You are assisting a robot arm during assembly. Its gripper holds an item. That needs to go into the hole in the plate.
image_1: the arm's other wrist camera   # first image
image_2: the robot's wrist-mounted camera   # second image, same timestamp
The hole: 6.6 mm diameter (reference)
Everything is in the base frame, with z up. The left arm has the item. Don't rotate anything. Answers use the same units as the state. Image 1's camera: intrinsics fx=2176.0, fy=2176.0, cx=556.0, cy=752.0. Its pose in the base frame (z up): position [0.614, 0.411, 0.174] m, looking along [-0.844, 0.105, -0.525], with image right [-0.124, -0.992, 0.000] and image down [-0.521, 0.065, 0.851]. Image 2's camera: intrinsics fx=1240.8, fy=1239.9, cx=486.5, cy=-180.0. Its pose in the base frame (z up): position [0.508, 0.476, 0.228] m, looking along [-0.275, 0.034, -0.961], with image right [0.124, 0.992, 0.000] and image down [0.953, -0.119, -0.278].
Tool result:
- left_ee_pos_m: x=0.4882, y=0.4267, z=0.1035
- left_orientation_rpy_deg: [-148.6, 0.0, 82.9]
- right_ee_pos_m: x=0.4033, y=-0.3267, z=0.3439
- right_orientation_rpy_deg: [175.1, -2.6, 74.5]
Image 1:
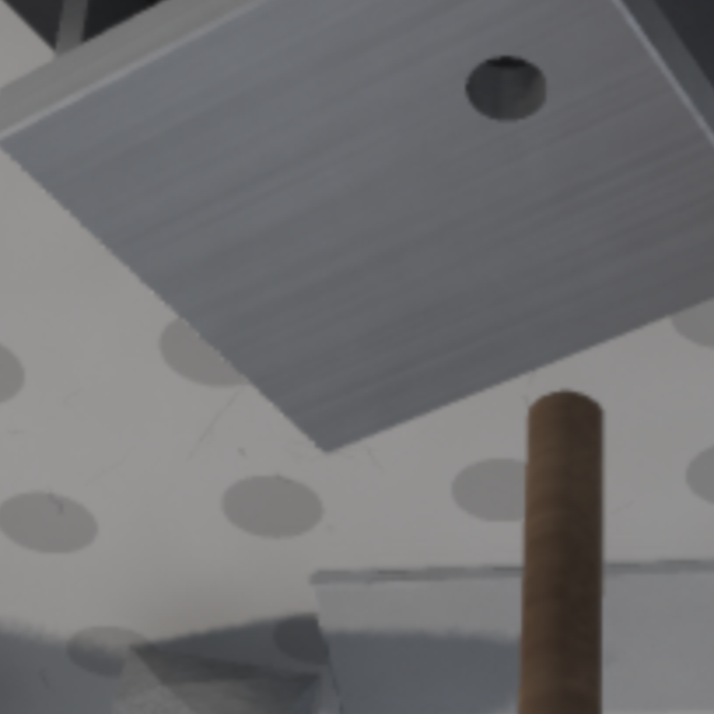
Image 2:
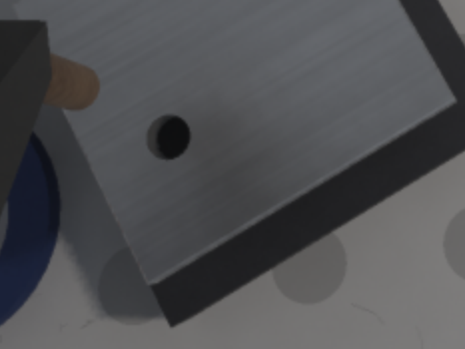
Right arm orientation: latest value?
[175.1, -2.6, 74.5]
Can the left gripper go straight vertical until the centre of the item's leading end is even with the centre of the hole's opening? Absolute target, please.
x=0.4882, y=0.4267, z=0.0745
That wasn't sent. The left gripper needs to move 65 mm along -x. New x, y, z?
x=0.4232, y=0.4267, z=0.1035
